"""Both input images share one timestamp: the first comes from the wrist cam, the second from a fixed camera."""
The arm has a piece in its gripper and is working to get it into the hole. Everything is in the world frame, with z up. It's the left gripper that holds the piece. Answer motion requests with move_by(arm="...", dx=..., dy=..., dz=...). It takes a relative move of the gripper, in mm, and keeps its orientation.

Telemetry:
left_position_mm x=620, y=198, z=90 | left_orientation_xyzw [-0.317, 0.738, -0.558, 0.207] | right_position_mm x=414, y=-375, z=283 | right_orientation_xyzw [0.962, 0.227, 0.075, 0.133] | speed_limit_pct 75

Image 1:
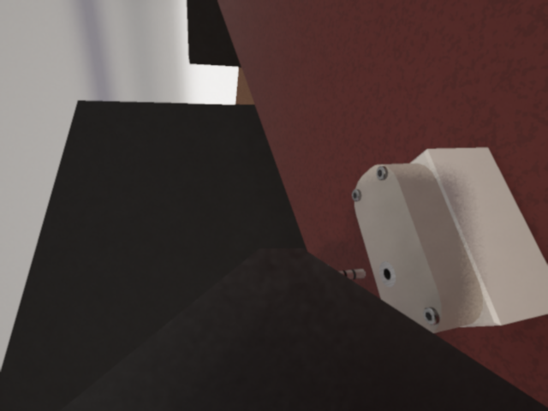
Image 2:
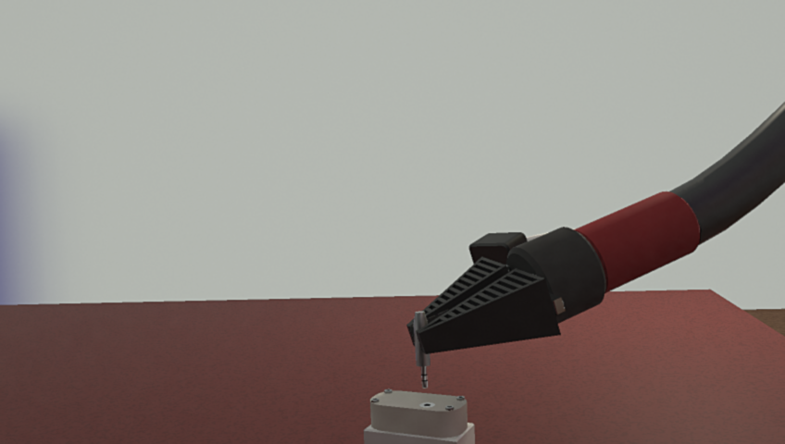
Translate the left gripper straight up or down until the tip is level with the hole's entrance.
move_by(arm="left", dx=0, dy=0, dz=-10)
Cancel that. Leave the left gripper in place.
move_by(arm="left", dx=0, dy=0, dz=0)
